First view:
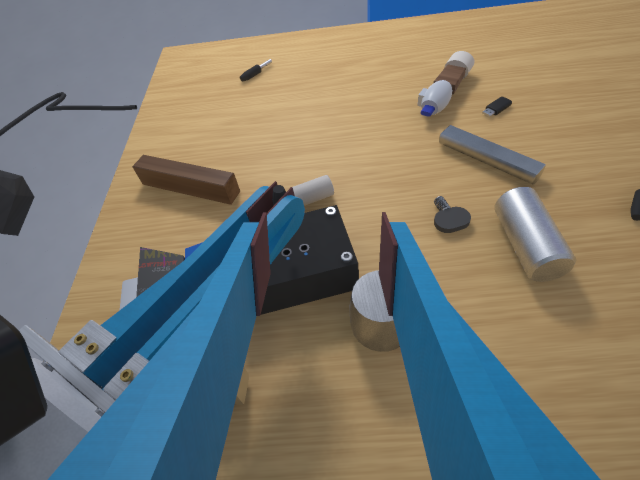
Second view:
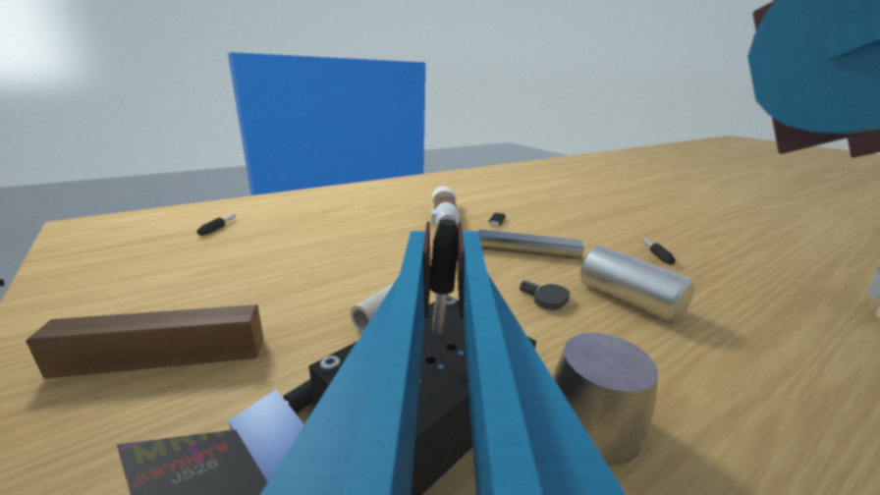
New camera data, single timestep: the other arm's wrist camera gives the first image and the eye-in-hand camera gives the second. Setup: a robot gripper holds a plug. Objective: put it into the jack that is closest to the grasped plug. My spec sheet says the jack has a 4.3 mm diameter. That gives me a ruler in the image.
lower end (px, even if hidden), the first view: (288, 239)
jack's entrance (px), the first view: (286, 252)
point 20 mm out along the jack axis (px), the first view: (280, 231)
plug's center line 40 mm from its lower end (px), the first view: (279, 192)
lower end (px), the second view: (437, 331)
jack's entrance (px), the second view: (430, 360)
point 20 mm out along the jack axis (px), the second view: (432, 314)
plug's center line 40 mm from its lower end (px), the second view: (447, 228)
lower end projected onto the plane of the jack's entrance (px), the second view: (436, 356)
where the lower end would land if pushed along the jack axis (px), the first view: (291, 250)
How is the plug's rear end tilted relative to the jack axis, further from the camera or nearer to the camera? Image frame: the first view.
nearer
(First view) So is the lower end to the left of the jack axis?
no
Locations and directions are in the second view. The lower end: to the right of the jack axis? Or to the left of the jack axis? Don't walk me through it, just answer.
right
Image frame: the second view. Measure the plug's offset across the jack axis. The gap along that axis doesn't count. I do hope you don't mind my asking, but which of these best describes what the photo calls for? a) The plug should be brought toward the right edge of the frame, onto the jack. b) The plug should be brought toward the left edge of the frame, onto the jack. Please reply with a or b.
b
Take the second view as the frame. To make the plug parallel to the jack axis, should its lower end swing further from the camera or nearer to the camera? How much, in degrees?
0°
